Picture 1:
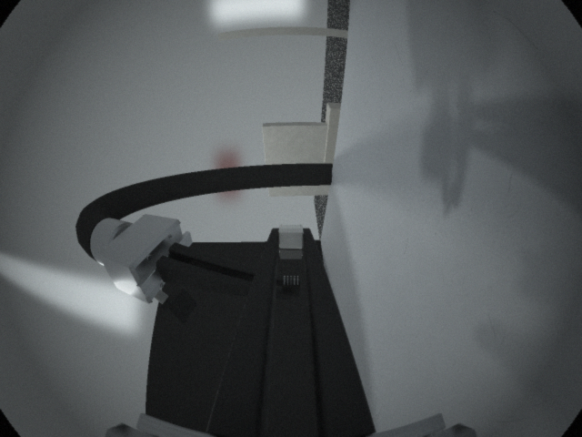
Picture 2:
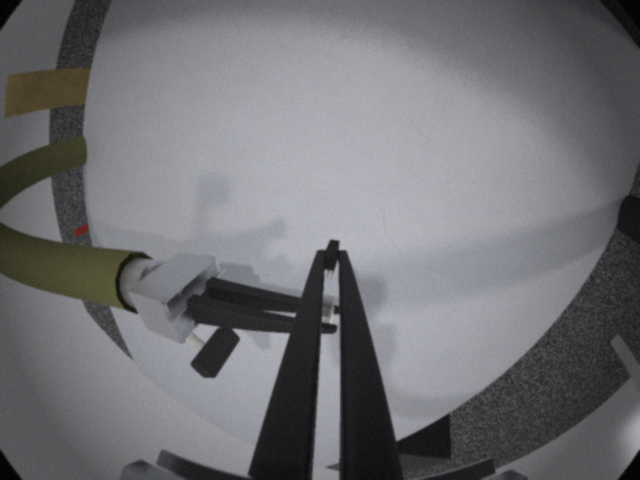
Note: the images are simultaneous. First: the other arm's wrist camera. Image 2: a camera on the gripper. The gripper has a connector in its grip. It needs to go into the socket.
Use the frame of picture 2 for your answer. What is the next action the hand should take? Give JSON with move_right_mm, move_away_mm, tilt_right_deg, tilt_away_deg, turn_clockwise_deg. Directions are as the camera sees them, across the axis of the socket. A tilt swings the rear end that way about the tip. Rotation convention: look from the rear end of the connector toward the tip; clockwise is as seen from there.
{"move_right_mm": 0.0, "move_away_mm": 0.0, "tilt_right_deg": 0, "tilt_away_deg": 0, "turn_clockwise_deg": 0}

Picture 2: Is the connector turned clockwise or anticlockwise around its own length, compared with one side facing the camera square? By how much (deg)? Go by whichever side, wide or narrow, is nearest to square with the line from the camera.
8° clockwise

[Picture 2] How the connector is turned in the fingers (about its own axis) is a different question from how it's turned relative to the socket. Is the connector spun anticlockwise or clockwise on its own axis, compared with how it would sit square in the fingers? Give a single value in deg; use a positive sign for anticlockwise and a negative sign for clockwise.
-10
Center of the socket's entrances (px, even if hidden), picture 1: (291, 255)
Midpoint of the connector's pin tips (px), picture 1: (291, 277)
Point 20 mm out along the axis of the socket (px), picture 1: (291, 274)
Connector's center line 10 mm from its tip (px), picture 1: (291, 285)
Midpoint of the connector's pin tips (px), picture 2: (330, 274)
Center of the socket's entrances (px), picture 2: (328, 302)
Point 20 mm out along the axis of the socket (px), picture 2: (330, 278)
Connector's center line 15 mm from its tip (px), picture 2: (332, 253)
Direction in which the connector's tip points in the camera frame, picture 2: [-0.05, 0.90, 0.43]
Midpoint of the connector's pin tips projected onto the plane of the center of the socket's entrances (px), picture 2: (328, 302)
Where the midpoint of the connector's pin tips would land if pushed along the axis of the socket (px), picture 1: (291, 255)
